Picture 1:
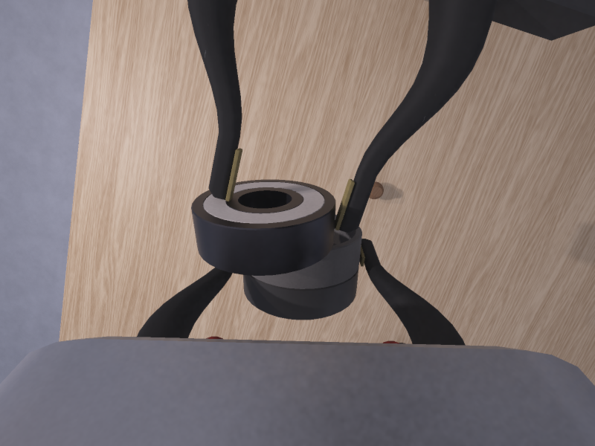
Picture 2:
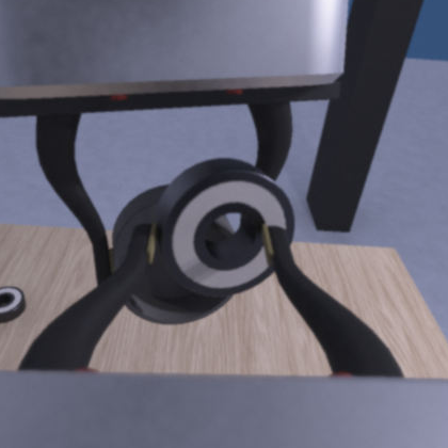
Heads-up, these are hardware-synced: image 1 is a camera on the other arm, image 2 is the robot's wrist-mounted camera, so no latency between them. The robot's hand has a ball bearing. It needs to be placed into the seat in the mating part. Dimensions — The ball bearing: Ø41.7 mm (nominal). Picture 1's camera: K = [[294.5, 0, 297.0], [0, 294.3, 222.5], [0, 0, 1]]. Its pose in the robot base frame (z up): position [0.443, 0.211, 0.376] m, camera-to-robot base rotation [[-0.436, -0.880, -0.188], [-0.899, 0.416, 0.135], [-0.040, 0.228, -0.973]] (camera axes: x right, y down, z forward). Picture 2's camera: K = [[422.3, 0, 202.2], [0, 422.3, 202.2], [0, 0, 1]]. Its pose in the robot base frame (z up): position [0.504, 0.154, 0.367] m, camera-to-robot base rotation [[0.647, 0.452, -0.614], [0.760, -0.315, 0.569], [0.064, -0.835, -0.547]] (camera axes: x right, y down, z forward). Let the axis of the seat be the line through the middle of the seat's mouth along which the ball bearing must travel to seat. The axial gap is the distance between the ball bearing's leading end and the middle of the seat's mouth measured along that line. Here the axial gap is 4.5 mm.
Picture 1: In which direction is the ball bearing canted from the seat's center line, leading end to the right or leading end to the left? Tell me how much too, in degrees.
1° right
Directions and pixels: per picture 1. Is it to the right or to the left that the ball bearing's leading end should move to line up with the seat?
Right
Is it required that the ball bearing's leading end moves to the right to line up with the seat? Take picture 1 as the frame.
Yes
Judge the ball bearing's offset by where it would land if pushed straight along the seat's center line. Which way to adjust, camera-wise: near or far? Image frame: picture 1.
Far.
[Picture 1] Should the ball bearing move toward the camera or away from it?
away
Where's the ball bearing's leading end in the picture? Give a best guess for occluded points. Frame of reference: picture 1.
[266, 237]
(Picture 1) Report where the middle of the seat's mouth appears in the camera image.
[301, 226]
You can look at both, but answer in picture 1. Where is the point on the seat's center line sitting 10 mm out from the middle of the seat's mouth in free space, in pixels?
[302, 202]
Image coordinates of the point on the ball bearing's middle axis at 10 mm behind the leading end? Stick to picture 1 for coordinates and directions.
[265, 207]
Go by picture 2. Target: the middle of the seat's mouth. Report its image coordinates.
[183, 275]
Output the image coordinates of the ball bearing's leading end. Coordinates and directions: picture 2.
[218, 219]
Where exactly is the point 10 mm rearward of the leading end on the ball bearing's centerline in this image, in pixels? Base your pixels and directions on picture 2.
[227, 233]
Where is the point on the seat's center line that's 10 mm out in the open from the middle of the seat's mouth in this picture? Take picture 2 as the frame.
[188, 293]
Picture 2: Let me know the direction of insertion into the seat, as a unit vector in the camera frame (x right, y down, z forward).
[-0.23, -0.46, 0.86]
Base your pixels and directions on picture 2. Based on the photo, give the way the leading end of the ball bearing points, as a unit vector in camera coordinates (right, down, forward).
[-0.25, -0.37, 0.89]
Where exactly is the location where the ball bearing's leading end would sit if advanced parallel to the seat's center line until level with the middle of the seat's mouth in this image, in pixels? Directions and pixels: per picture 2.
[214, 213]
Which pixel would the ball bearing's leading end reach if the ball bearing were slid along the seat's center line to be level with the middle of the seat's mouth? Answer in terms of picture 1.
[267, 250]
